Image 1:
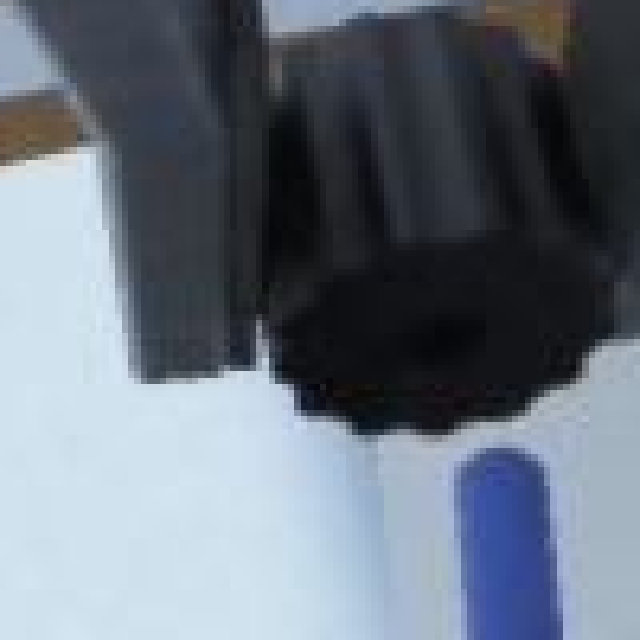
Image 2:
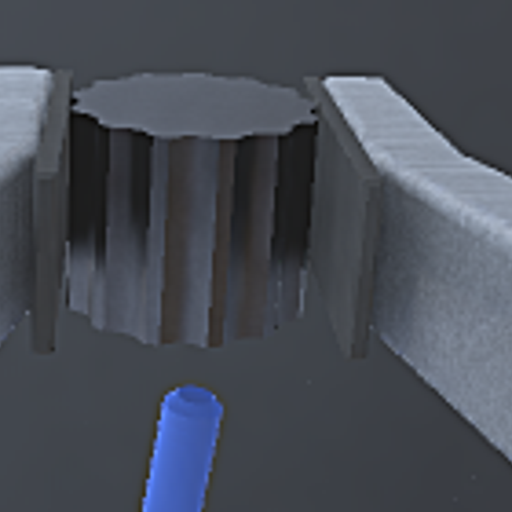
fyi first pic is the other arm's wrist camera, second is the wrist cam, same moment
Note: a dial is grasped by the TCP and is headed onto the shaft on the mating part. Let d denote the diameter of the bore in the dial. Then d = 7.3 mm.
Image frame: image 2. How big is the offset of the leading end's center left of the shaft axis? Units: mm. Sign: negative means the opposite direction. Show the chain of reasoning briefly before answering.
Leading end at [184, 294], shaft at [195, 394]
Gap along the axis ≈ 12.1 mm
Pushed straight on, it lands at [168, 385]
Its miss has a component of 28.2 px left
Scale that way ≈ 8.47 px/mm
Offset = 28.2 / 8.47 = 3.3 mm
Final answer: 3.3

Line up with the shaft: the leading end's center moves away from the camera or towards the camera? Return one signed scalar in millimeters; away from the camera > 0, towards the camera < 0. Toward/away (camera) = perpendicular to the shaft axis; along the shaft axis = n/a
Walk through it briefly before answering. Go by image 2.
Image 2: leading end at [184, 294], shaft at [195, 394]
Image 1: leading end at [444, 341], shaft at [499, 461]
Let g be the gap along the axis, d the offset away from image 2's camera, and s the offset to the right in image 2
s ≈ -3.3 mm
In image 2 it looks 11.2 mm out along the axis: 0.89 g + 0.46 d + 0.01 s = 11.2
In image 1 it looks 9.7 mm out along the axis: 0.85 g - 0.53 d - 0.02 s = 9.7
Solving: g = 12.0 mm, d = 1.1 mm
Final answer: -1.1

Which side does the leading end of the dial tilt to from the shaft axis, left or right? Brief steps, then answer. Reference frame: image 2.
Leading end at [184, 294]
20 mm back along its center line: [193, 129]
If it were straight, that would be at [213, 131]
The difference has a component of 19.3 px left
At about 9.02 px/mm, that's 19.3 / 9.02 = 2.1 mm
Its tail end leans asin(2.1 / 20) = 6° that way, so its leading end points right
Final answer: Right

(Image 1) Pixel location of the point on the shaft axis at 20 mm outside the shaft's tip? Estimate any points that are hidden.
[479, 250]

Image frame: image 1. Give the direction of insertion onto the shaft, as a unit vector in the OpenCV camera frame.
[0.05, 0.87, -0.49]

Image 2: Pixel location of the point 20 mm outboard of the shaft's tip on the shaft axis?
[224, 240]

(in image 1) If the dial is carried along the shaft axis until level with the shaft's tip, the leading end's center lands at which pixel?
[455, 472]

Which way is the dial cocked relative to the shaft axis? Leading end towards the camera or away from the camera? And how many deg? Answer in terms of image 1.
1° away
